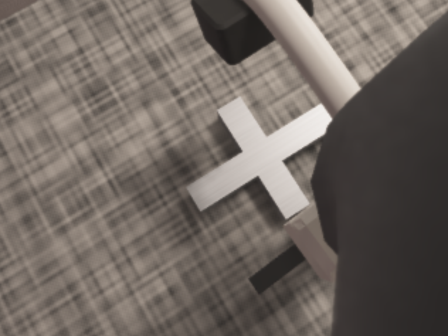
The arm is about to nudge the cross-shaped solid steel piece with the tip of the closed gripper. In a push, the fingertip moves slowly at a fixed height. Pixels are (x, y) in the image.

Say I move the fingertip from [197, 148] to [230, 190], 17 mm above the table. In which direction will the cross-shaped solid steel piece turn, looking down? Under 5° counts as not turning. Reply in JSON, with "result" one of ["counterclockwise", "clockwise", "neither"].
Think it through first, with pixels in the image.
In the image, it goes mostly down.
The center of mass is at [261, 158].
The push's line passes left of the center of mass.
Pushing down, left of the center of mass, turns it counterclockwise.
Answer: {"result": "counterclockwise"}
